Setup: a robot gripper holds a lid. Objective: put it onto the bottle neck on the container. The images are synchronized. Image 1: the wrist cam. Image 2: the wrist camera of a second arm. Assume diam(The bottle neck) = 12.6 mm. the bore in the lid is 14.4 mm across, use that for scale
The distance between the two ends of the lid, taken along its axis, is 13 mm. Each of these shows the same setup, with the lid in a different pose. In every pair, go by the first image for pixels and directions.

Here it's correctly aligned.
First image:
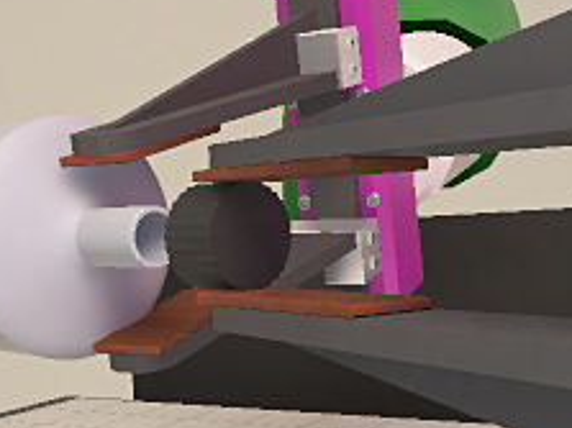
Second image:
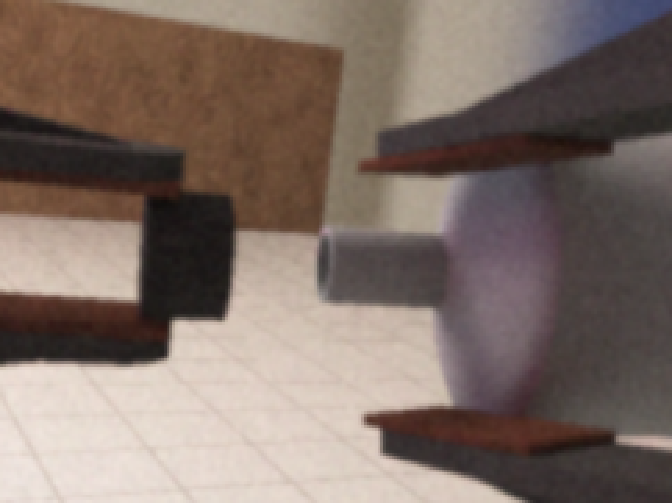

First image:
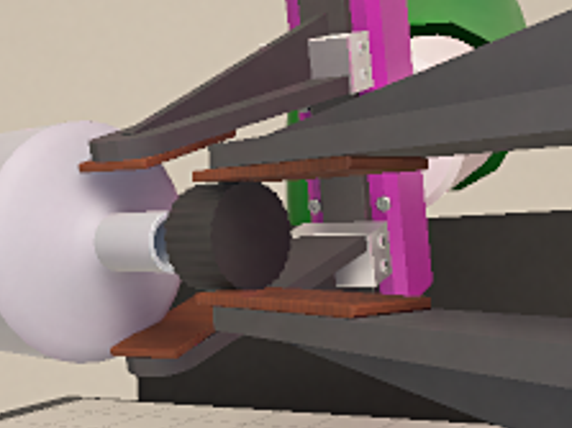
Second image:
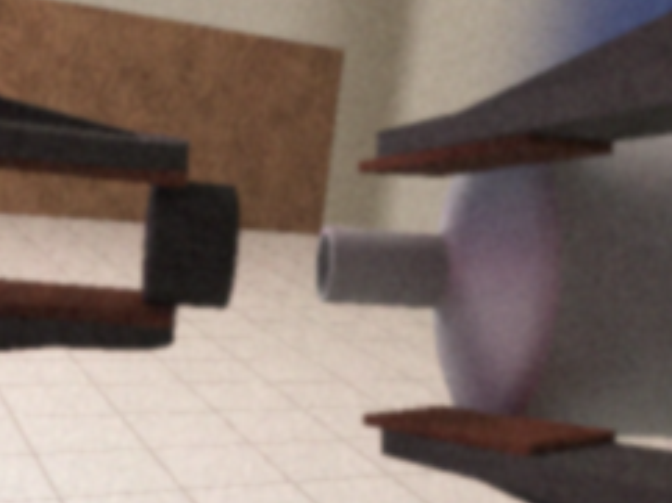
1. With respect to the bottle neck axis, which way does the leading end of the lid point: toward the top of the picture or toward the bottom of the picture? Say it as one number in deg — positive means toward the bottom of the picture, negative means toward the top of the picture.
1
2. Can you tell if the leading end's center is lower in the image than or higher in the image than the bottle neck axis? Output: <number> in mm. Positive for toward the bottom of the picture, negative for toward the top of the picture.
-1
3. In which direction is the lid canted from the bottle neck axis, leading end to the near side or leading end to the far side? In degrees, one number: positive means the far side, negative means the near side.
0
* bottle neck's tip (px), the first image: (174, 242)
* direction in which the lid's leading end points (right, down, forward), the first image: [-0.69, 0.01, 0.72]

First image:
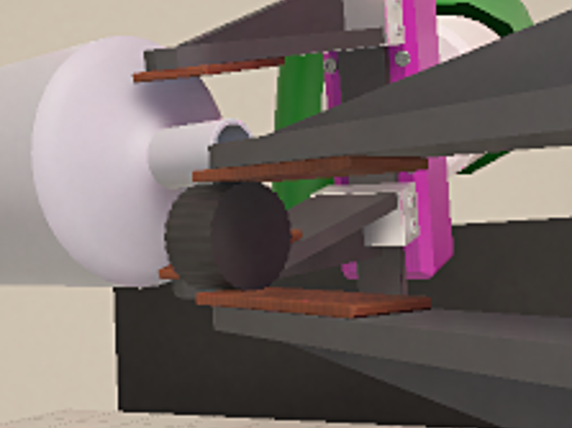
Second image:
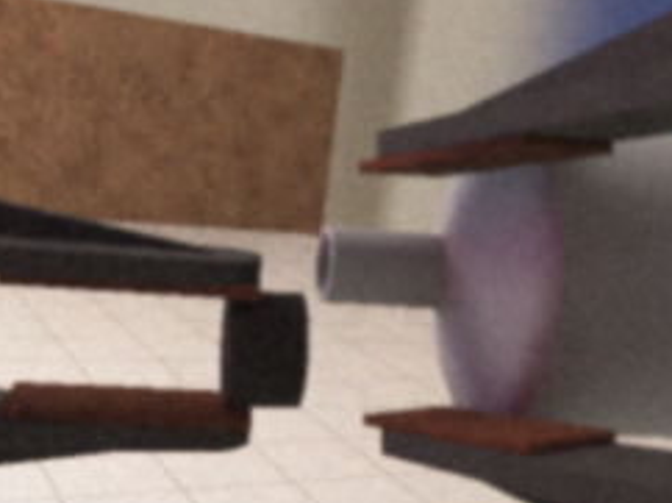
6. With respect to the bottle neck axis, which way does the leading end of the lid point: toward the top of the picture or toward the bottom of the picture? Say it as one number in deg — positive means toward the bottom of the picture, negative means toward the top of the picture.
-1
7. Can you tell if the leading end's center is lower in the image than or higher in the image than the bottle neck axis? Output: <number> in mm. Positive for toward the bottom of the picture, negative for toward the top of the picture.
16
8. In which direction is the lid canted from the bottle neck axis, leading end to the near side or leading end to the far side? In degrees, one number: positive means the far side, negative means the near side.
2
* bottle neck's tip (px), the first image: (235, 150)
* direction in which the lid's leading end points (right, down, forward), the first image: [-0.69, 0.00, 0.73]

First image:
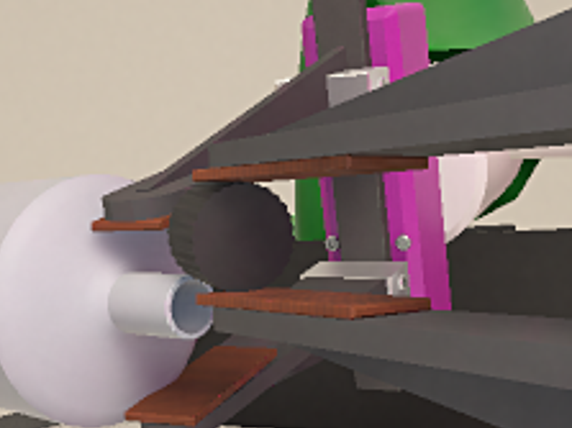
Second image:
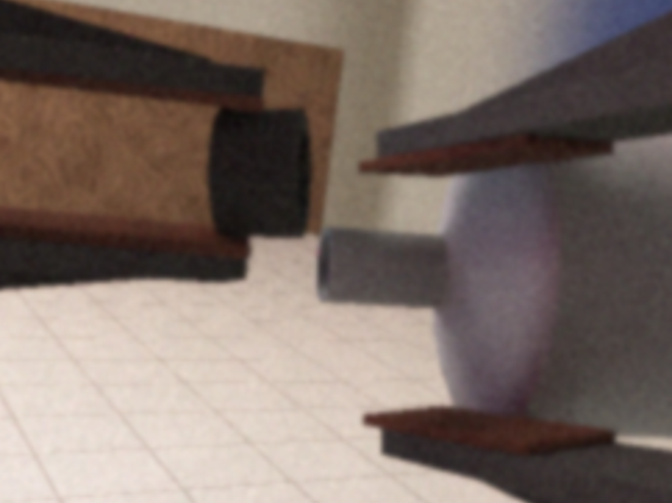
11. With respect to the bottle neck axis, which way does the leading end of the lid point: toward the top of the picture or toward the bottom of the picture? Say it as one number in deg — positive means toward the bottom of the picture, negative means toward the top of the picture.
-7
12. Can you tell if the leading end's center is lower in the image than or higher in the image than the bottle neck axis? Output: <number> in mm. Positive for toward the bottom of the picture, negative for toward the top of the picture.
-15
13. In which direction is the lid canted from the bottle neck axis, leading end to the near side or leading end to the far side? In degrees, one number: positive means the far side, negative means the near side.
18
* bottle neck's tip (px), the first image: (192, 307)
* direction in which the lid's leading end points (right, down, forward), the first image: [-0.42, -0.12, 0.90]

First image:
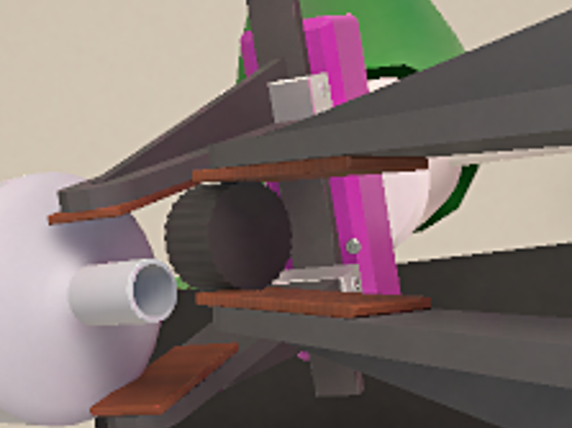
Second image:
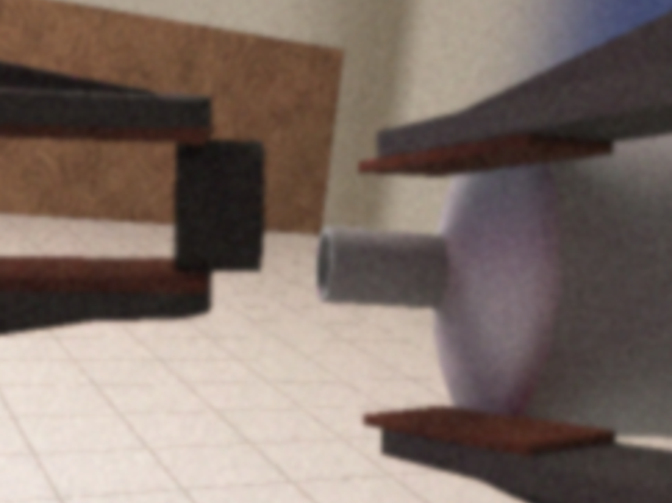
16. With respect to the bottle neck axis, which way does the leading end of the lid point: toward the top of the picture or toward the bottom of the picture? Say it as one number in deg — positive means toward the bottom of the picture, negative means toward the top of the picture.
-3
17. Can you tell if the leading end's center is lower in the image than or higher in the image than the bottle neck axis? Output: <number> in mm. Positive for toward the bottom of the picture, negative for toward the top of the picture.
-9
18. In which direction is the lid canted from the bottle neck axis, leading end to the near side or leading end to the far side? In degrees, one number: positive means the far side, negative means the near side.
6
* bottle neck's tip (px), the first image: (153, 290)
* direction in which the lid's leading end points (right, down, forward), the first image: [-0.66, 0.02, 0.75]

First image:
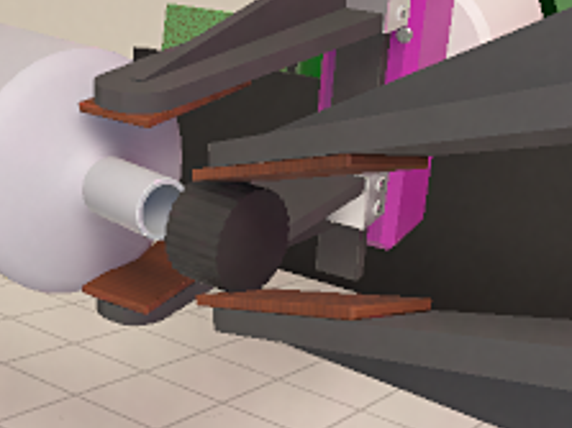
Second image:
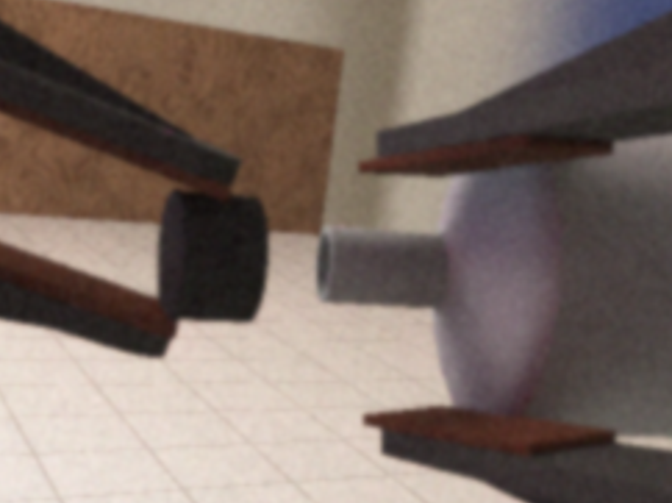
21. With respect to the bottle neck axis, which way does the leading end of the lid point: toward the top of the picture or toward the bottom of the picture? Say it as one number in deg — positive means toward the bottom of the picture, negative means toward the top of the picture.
3
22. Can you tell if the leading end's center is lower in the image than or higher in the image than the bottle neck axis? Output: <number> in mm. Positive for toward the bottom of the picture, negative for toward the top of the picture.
0
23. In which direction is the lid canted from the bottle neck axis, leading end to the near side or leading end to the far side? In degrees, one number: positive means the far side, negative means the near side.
-6
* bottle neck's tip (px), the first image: (163, 209)
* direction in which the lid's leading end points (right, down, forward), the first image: [-0.75, -0.26, 0.60]
